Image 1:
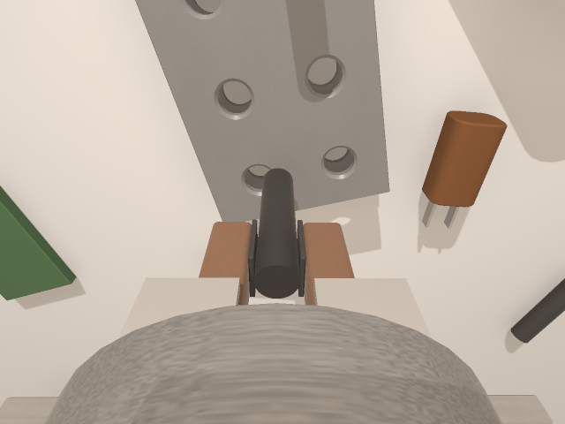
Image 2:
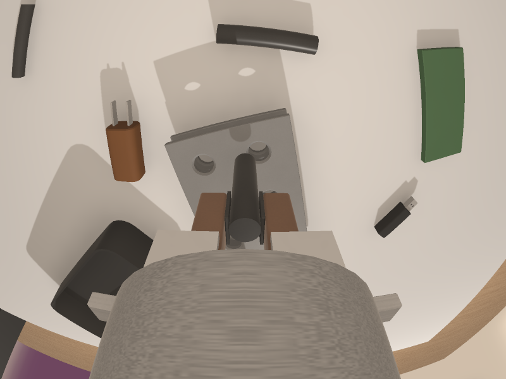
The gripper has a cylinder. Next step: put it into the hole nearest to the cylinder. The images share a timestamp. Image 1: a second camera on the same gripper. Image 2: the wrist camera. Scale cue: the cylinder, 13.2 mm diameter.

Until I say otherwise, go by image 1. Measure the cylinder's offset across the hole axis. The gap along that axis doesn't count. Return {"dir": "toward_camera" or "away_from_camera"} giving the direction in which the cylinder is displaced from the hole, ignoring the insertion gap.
{"dir": "toward_camera"}

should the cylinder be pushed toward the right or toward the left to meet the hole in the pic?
toward the left
